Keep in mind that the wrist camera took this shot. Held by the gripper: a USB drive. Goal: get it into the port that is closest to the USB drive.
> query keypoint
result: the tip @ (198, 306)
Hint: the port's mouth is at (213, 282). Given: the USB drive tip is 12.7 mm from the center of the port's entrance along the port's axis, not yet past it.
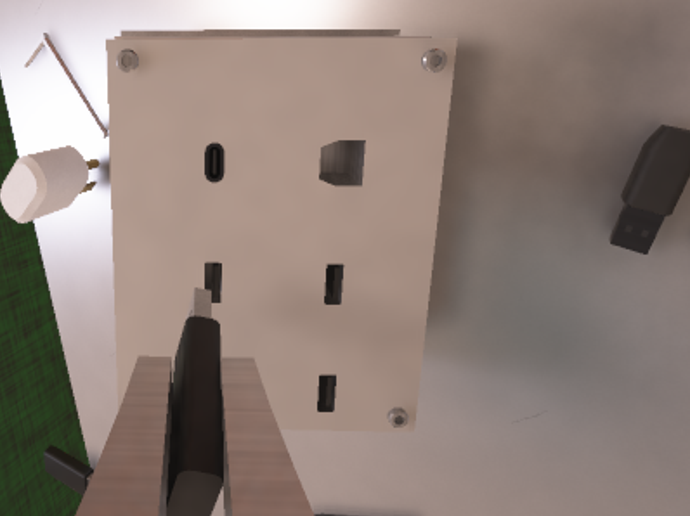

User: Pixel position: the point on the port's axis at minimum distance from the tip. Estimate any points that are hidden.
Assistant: (214, 306)
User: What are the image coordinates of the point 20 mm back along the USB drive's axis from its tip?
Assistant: (196, 369)
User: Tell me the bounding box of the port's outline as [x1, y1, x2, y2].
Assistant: [204, 262, 221, 302]
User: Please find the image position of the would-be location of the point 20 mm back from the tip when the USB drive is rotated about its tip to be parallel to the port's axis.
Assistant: (198, 353)
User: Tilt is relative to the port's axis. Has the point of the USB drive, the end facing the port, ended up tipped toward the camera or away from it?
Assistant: Toward the camera
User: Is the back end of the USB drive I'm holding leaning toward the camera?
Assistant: No.
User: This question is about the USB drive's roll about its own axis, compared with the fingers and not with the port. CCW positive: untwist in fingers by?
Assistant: +13°
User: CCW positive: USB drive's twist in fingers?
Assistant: -13°
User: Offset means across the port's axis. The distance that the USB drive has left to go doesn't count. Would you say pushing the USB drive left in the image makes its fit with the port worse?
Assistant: Yes
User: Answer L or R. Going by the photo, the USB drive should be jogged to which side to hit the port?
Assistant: R
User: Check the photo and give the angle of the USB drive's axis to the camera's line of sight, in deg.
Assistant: 42
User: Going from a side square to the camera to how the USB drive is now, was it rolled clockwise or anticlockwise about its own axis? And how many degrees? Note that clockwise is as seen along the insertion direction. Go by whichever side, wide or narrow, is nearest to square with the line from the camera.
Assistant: 12° clockwise
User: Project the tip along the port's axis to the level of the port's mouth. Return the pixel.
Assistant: (197, 283)
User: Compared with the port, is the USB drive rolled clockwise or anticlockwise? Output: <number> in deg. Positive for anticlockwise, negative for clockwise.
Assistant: -13
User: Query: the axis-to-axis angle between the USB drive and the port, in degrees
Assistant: 12
